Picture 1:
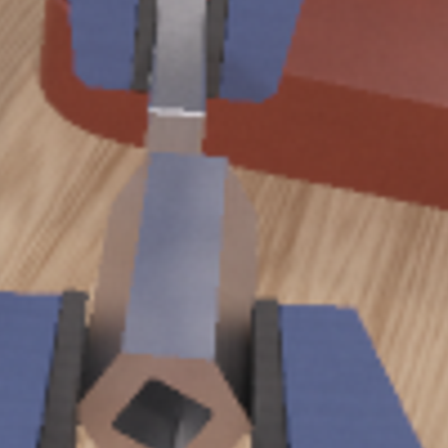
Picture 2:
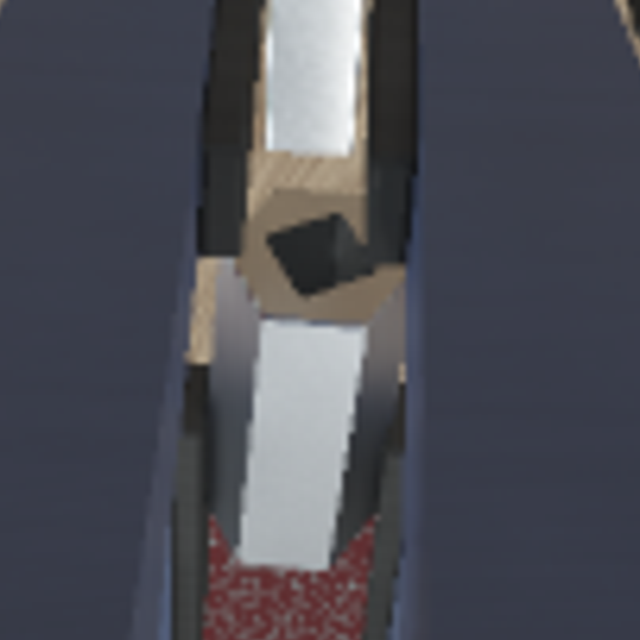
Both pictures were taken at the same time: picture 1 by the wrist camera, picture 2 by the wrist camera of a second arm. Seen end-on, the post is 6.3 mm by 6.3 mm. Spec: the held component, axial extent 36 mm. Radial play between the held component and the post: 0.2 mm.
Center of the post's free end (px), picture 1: [174, 136]
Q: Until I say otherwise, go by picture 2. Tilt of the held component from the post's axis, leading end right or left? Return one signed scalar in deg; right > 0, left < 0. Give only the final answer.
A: 2
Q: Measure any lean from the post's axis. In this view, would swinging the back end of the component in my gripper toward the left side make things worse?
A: Yes
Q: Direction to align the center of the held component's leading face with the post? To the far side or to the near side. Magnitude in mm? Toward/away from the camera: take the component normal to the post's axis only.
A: 0.5 mm to the near side
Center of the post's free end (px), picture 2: [310, 124]
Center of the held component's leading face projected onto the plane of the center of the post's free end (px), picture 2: [329, 120]
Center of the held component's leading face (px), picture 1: [184, 209]
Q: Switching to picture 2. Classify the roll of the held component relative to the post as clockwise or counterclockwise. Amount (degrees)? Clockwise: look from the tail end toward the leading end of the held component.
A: 28 deg clockwise
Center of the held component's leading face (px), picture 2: [320, 254]
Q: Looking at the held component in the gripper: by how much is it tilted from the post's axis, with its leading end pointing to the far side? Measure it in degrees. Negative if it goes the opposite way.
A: 0
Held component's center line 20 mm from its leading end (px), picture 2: [301, 401]
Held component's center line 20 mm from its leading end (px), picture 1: [173, 315]
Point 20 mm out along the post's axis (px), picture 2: [300, 294]
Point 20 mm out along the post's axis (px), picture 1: [171, 226]
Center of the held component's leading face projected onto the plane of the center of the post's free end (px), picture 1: [186, 141]
